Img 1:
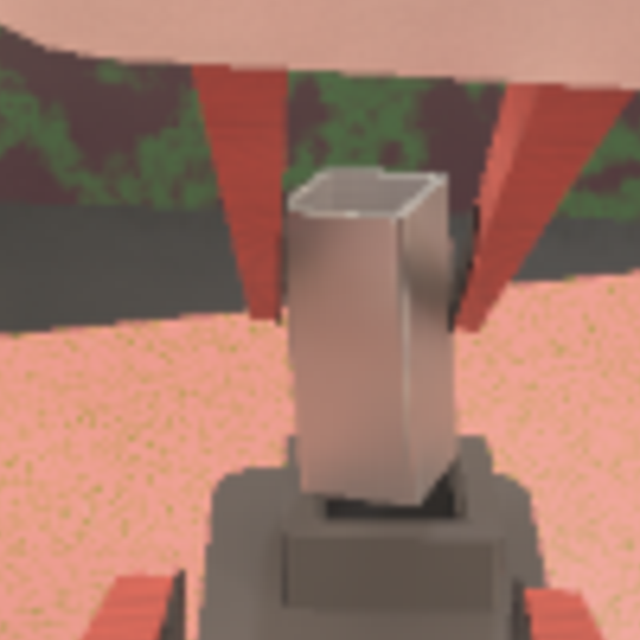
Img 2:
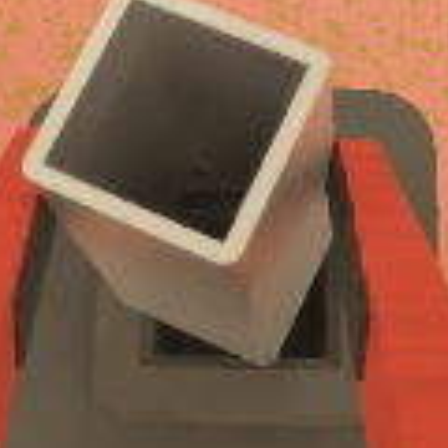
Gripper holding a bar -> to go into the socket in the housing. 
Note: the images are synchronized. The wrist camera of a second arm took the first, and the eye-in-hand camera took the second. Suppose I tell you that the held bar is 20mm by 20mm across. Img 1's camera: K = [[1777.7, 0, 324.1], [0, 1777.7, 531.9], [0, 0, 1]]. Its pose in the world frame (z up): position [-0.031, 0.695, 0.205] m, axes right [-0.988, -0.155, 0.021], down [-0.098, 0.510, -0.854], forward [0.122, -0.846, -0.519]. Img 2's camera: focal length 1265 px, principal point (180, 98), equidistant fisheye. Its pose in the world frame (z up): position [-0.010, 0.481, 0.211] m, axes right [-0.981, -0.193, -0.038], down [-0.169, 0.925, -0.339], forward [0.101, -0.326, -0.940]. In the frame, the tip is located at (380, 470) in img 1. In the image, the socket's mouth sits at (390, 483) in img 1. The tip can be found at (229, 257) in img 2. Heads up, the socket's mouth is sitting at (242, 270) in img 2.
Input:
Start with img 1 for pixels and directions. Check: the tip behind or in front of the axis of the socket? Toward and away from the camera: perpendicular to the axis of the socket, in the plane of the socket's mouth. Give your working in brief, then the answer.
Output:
Img 1: tip at (380, 470), socket at (390, 483)
Img 2: tip at (229, 257), socket at (242, 270)
Let g be the gap along the axis, d the offset away from img 1's camera, and s the offset to the right in img 1
s ≈ -1.6 mm
In img 1 it looks 2.0 mm out along the axis: 0.87 g + 0.49 d = 2.0
In img 2 it looks 1.4 mm out along the axis: 0.21 g + 0.98 d - 0.04 s = 1.4
Solving: g = 1.7 mm, d = 1.0 mm
=> Behind
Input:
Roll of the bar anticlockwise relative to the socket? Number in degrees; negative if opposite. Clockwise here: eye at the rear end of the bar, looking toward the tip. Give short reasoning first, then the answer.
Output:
Across its tip, its midline runs from (323, 462) to (439, 478)
Matched to the socket, that would run from (317, 474) to (443, 466)
So it's rolled about 24° clockwise
=> -24
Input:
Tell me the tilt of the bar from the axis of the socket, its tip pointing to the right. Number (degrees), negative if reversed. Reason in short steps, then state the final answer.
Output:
Tip at (380, 470)
30 mm back along its center line: (368, 293)
If it were straight, that would be at (387, 296)
The difference has a component of 19.2 px to the left
At about 6.64 px/mm, that's 19.2 / 6.64 = 2.9 mm
Its rear end leans asin(2.9 / 30) = 6° that way, so its tip points to the right
=> 6
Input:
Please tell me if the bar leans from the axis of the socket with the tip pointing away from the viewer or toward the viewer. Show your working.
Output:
If it were straight, the bar would be seen about 61° from end-on
It's seen about 63° from end-on
Its rear end leans 63 - 61 = 2° away from the viewer, so its tip points toward the viewer
=> Toward
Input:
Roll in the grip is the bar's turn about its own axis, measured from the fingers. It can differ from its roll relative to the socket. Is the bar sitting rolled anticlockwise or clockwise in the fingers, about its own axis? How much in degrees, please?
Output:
24° clockwise
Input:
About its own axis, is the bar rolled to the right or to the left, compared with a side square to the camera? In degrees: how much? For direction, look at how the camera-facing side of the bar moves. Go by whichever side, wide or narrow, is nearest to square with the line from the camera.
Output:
24° left
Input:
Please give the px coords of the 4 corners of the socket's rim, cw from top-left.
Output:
(326, 451), (449, 453), (458, 517), (326, 514)
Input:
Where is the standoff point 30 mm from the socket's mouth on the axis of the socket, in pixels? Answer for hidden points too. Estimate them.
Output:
(398, 310)
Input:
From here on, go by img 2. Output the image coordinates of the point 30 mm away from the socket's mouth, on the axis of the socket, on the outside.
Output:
(244, 204)
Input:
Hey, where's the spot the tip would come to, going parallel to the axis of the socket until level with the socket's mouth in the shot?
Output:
(229, 261)
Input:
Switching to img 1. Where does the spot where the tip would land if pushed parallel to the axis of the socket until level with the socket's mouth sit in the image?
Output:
(380, 479)
